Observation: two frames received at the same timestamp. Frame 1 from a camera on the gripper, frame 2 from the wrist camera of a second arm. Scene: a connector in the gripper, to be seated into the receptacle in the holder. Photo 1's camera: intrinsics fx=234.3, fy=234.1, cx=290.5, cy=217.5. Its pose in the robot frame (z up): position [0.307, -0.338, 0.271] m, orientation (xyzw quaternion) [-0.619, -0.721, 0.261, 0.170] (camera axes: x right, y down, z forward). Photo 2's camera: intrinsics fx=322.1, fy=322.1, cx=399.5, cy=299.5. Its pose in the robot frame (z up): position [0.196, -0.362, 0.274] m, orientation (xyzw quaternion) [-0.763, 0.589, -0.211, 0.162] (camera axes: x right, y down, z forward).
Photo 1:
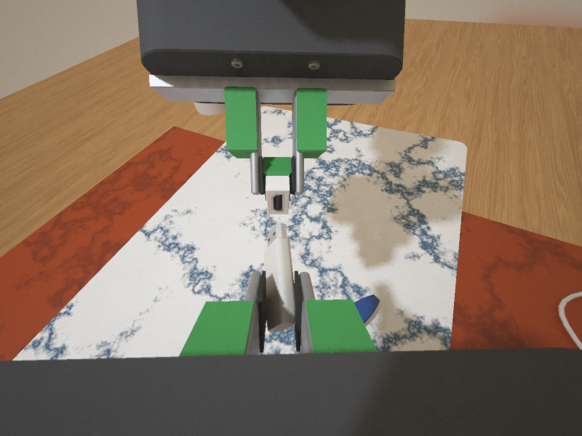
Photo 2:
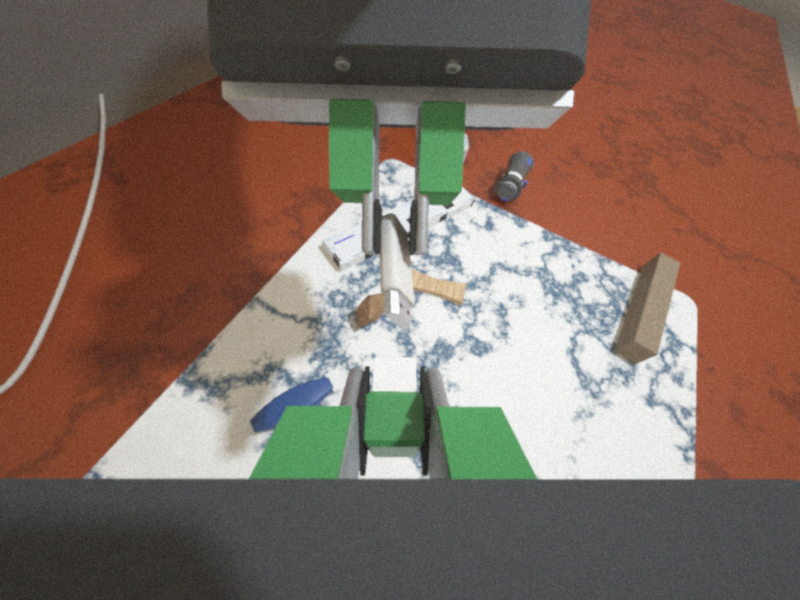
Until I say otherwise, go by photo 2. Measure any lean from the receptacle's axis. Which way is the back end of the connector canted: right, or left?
It's canted left.
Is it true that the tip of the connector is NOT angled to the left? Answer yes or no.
yes
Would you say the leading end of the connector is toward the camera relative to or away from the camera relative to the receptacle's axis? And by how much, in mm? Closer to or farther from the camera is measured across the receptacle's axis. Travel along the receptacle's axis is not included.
0.6 mm toward
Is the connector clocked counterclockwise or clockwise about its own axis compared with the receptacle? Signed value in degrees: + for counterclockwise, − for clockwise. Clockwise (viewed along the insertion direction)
-26
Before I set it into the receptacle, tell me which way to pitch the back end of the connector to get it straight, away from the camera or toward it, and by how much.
Away from the camera by 2°
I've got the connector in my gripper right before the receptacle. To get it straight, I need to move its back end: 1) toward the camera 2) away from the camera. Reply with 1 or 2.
2
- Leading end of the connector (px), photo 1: (275, 230)
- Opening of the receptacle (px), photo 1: (277, 203)
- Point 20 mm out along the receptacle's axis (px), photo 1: (278, 235)
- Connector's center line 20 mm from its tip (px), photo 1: (277, 268)
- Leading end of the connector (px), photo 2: (399, 321)
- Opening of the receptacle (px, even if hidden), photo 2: (394, 370)
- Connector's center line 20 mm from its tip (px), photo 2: (396, 274)
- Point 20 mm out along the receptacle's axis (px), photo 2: (395, 315)
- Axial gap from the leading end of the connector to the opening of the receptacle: 17.3 mm
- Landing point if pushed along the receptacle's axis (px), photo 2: (399, 369)
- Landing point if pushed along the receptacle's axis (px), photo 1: (275, 202)
